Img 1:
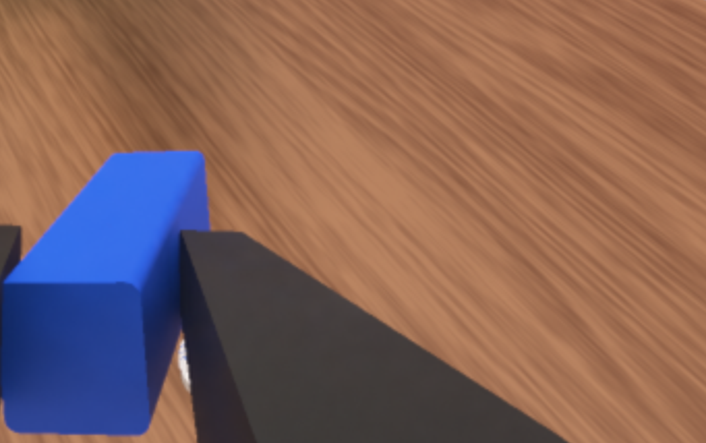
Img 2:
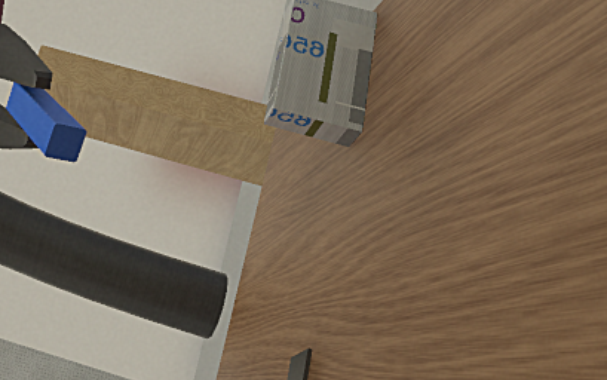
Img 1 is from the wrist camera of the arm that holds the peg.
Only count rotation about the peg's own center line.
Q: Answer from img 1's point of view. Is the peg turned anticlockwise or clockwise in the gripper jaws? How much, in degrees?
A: anticlockwise, 5.8°

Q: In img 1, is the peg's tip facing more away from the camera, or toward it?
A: away

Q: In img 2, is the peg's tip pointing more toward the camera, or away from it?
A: toward

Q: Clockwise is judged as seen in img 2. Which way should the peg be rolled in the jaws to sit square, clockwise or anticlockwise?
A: anticlockwise
